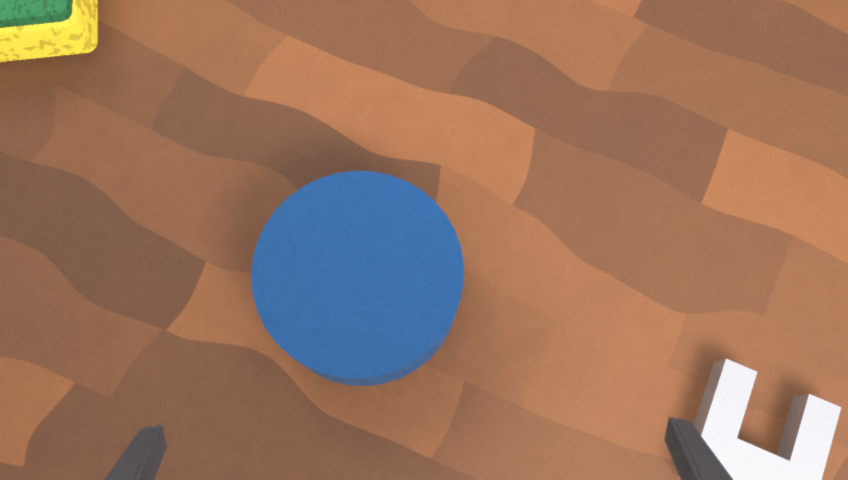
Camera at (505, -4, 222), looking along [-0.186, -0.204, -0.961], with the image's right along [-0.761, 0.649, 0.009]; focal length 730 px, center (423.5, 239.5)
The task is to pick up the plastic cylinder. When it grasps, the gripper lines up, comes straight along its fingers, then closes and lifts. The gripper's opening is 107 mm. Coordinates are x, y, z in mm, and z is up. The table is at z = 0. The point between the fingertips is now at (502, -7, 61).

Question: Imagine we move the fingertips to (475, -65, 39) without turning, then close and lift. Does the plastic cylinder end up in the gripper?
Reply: No.

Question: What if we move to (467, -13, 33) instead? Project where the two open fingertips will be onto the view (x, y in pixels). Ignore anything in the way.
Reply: (300, 326) and (709, 321)

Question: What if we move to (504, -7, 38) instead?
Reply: (191, 441) and (630, 434)

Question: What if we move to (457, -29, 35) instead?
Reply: (290, 255) and (693, 250)

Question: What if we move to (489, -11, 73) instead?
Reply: (187, 373) and (718, 366)

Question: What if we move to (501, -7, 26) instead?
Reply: (213, 434) and (625, 428)
